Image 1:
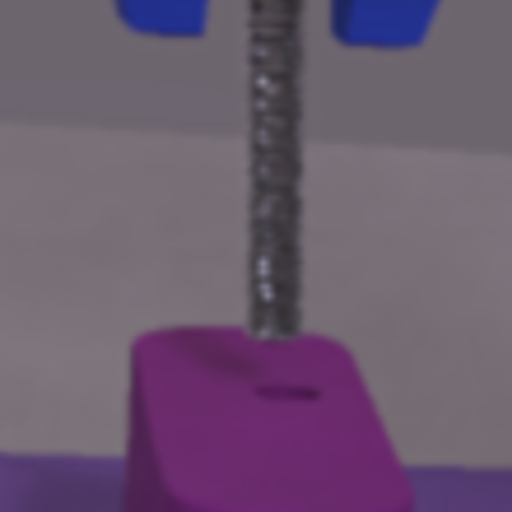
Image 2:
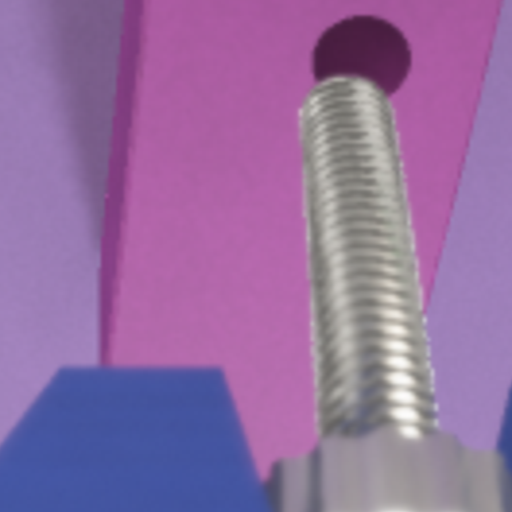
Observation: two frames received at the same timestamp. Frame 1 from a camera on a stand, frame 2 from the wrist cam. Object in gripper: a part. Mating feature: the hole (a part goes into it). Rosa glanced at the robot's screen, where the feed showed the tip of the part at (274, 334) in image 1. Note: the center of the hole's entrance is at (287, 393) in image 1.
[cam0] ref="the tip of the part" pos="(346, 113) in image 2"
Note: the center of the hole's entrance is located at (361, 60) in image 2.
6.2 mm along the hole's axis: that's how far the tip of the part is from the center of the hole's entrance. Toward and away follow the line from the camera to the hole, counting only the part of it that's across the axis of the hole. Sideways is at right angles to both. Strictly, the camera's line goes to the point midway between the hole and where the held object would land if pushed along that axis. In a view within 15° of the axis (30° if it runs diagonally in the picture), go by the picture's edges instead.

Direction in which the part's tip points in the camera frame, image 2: [0.10, -0.74, 0.67]
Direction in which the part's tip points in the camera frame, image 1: [0.02, 0.89, 0.45]
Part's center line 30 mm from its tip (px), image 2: (378, 441)
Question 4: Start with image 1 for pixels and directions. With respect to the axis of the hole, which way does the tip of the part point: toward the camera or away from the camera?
Away
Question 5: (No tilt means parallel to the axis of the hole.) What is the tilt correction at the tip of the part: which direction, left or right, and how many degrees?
Left, 3°
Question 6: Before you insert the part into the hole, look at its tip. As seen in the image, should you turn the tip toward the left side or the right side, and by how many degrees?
The left side, 3 degrees
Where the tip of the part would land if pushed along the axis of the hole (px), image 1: (270, 394)
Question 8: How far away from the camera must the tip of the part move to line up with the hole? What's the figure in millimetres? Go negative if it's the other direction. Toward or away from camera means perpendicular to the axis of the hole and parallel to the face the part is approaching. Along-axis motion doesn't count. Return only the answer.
1
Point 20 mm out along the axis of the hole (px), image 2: (412, 216)
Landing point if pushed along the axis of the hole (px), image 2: (333, 70)
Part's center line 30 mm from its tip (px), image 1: (275, 33)
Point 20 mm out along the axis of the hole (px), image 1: (299, 194)
